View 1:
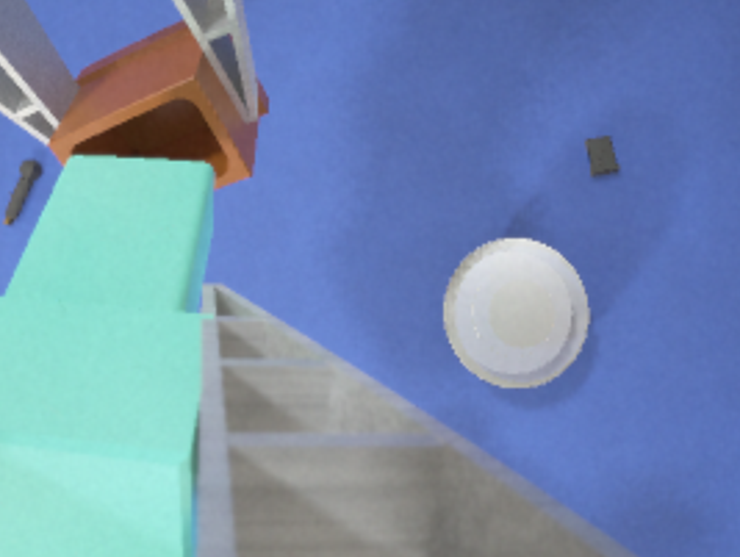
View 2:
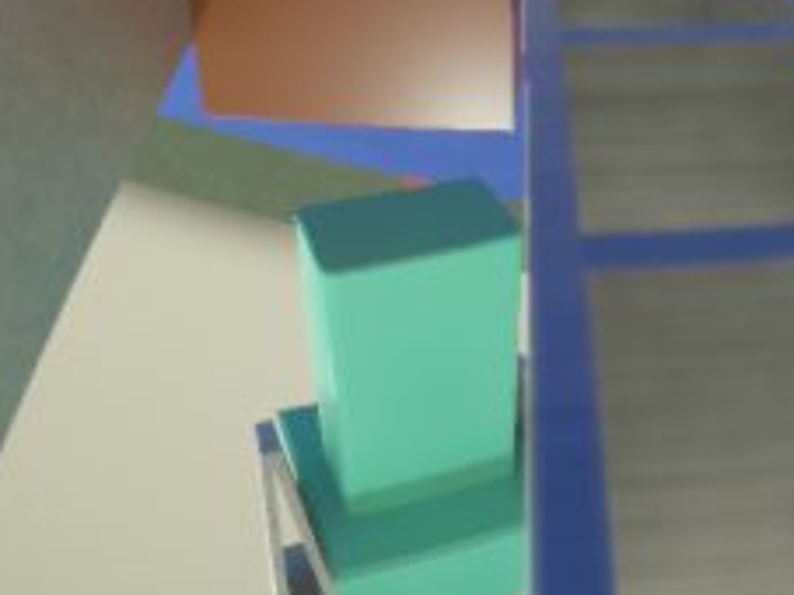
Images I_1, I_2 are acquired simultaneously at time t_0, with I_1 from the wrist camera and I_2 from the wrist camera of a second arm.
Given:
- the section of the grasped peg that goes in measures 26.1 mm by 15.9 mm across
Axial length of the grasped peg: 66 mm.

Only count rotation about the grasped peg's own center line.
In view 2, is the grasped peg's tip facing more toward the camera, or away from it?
Toward

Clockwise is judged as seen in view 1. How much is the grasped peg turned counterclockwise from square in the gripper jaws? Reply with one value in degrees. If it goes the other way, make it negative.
0

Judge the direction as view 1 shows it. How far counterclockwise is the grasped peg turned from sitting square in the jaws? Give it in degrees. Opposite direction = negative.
0

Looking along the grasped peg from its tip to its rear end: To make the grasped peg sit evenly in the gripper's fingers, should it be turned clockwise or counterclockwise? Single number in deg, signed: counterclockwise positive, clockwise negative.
0
